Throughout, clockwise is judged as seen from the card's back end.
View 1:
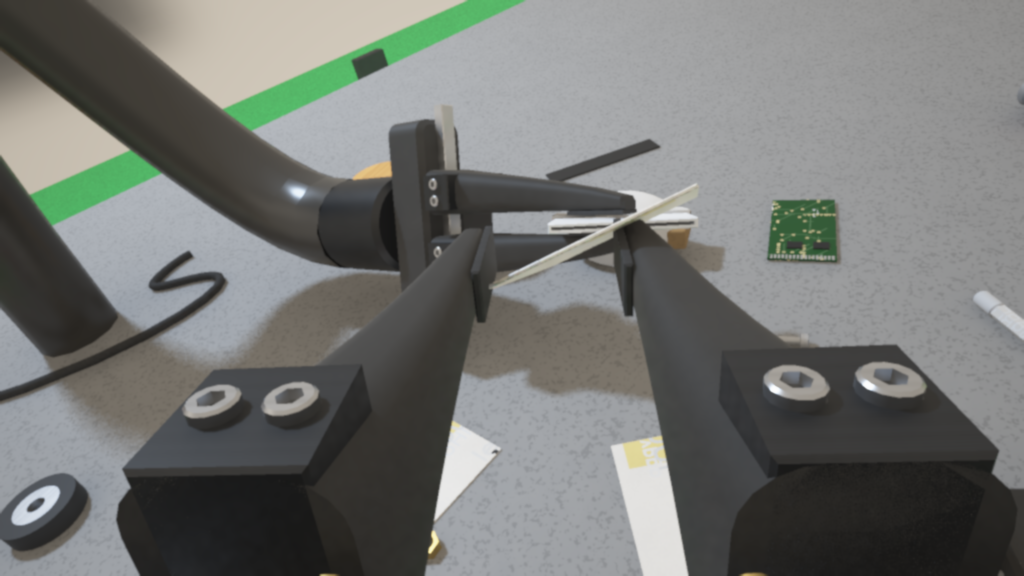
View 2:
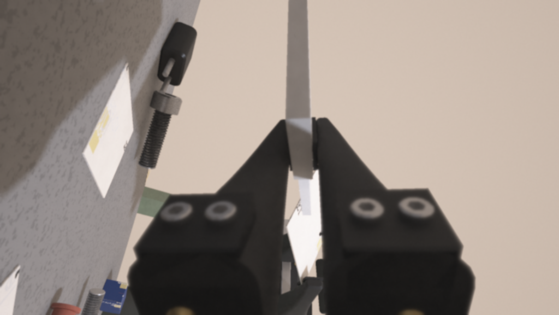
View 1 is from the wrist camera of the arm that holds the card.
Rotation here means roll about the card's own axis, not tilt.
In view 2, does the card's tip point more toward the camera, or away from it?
toward

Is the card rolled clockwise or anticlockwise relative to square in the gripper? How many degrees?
anticlockwise, 23.0°

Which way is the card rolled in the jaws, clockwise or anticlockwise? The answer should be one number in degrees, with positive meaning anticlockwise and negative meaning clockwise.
23.0
